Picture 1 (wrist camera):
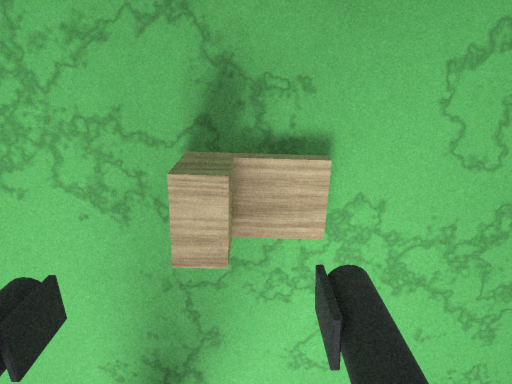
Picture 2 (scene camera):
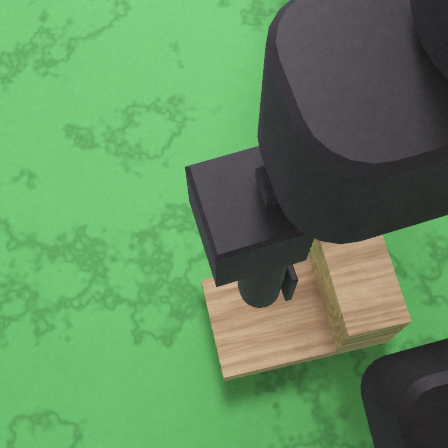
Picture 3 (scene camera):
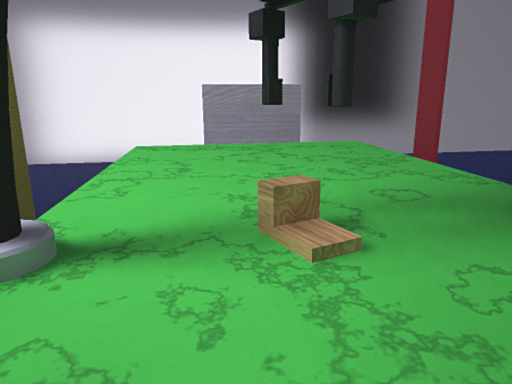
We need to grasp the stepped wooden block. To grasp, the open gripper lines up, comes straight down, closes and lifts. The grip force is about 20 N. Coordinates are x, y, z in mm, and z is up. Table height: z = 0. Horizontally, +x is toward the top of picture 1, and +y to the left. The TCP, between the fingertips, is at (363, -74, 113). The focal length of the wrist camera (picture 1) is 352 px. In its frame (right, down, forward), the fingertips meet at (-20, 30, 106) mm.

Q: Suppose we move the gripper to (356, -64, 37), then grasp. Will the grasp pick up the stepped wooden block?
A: Yes

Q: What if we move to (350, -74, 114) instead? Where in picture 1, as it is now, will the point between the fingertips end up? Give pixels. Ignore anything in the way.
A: (190, 328)

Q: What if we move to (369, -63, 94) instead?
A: (165, 244)
